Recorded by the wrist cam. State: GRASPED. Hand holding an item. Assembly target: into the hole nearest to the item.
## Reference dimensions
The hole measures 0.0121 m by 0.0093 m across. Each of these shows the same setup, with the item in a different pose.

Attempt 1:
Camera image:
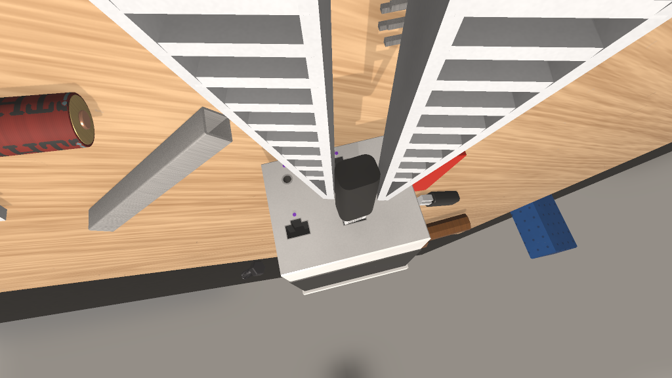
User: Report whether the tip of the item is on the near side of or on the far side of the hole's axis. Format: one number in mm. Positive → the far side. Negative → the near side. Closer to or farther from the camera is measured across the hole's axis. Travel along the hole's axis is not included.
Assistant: 0

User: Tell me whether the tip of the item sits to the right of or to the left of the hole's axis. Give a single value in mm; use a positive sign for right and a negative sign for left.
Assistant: 0

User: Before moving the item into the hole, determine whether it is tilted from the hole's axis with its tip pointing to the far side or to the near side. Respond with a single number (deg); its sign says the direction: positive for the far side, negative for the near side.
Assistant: -2.6

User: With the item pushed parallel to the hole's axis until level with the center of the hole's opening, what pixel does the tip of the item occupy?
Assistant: [353, 216]

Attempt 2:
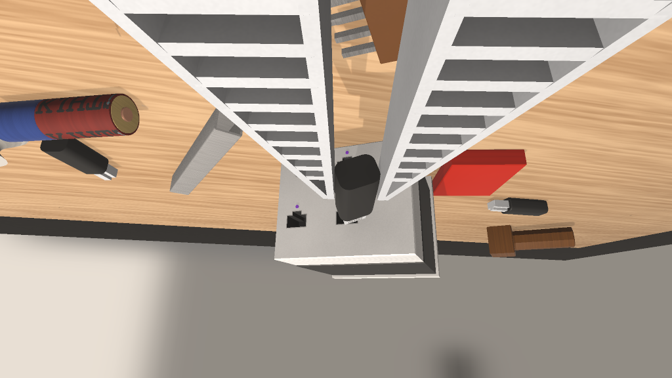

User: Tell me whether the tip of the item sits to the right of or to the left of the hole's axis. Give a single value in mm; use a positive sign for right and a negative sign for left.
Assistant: 4

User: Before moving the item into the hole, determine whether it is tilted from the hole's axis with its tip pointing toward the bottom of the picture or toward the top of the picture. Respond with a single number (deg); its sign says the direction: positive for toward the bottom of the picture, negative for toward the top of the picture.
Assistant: 3.8

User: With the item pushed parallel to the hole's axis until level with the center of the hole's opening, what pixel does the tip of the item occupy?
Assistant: [354, 217]

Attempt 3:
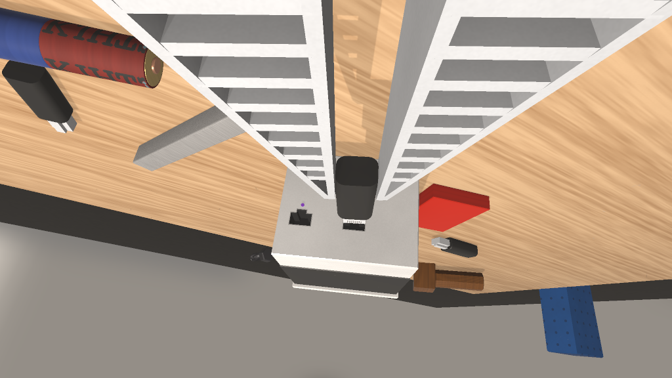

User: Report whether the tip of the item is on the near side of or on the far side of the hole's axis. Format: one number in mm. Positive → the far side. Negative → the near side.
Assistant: 0

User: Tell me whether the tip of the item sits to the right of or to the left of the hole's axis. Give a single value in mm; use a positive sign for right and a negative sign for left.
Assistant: 0

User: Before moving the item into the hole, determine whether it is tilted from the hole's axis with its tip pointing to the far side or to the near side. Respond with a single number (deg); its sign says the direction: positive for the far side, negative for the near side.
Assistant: 0.0

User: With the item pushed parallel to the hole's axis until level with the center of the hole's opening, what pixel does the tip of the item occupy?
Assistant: [354, 224]

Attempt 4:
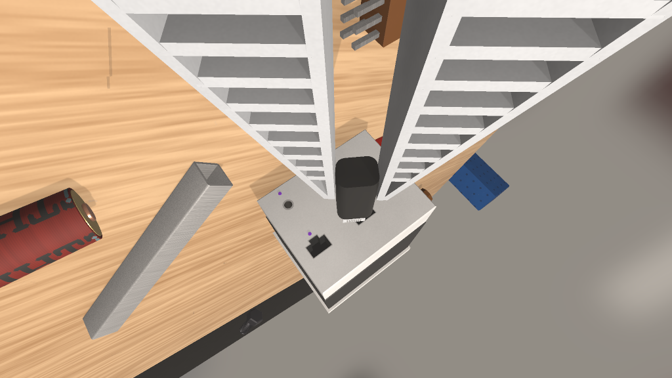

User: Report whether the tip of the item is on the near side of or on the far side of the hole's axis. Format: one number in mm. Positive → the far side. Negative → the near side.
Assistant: -5

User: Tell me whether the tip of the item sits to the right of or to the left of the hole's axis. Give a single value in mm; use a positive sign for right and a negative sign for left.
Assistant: -5

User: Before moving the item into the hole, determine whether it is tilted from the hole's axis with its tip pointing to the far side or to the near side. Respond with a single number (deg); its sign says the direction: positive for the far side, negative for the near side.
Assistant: 0.0

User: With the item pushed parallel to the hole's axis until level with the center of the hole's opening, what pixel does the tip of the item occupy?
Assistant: [352, 221]

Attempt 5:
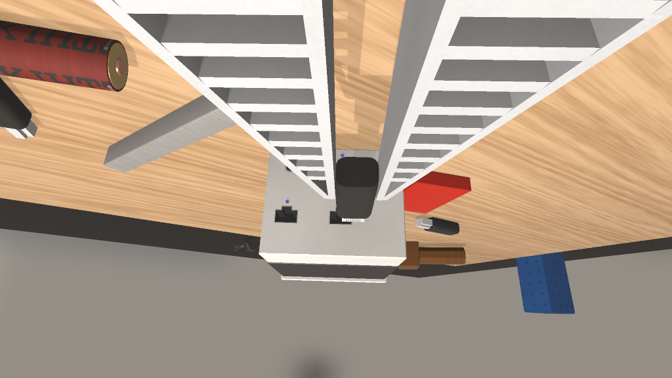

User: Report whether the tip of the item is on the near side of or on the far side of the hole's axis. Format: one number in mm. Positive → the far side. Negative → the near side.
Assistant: -1

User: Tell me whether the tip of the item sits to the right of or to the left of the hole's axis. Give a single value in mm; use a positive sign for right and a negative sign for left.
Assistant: 7

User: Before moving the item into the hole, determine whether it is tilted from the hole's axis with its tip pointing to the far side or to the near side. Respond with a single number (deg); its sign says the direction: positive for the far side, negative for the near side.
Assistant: -2.1

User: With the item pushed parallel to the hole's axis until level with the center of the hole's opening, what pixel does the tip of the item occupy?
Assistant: [352, 220]
